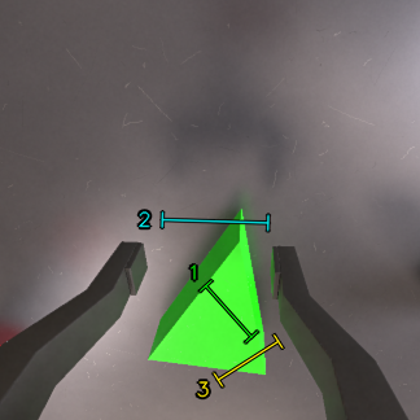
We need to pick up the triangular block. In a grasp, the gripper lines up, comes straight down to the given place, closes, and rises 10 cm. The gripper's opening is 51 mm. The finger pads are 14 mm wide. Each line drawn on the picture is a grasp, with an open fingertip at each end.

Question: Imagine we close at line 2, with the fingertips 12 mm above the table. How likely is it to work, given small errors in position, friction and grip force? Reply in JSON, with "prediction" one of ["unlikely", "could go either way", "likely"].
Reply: {"prediction": "likely"}
